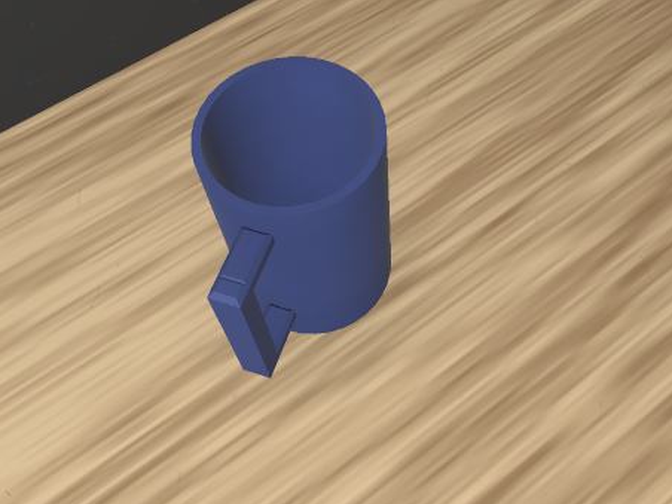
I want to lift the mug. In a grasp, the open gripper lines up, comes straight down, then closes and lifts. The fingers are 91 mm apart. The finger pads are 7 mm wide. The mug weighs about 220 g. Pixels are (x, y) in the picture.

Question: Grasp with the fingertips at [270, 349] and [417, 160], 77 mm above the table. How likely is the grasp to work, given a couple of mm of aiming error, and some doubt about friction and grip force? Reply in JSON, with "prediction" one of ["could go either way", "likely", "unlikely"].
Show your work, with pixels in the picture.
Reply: Way in: clear.
The fingers overlap it by 28 mm from their tips.
They only catch its edge, so the first finger pushes it aside.
Answer: {"prediction": "unlikely"}
